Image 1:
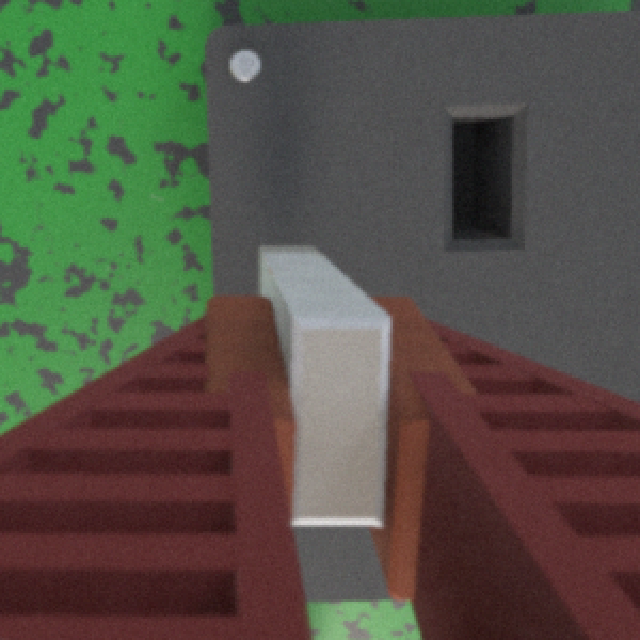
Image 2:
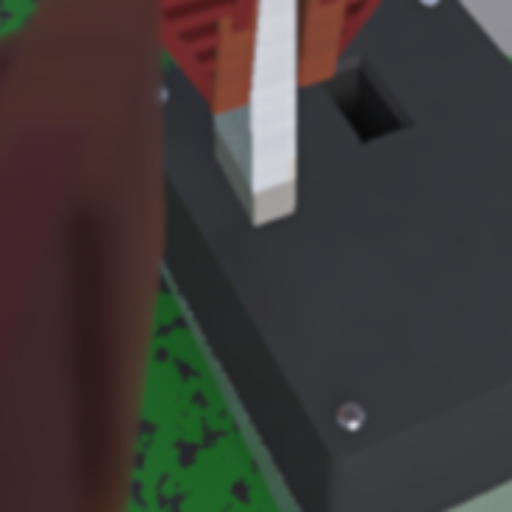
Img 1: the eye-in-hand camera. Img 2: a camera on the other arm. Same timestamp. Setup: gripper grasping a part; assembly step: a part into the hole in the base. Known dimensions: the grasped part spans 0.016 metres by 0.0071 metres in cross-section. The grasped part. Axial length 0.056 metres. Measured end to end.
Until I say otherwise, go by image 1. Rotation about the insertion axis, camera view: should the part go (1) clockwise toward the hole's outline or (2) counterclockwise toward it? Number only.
2
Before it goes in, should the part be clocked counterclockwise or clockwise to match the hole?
counterclockwise
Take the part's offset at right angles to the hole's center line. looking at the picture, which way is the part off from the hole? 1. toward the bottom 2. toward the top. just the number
1
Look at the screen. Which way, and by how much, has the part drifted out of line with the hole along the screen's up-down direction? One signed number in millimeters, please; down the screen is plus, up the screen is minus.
+16.8 mm
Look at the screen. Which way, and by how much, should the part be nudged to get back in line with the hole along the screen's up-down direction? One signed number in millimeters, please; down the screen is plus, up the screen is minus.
-16.8 mm
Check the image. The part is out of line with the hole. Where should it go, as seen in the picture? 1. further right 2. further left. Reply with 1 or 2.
1
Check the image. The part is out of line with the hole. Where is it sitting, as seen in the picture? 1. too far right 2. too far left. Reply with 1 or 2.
2
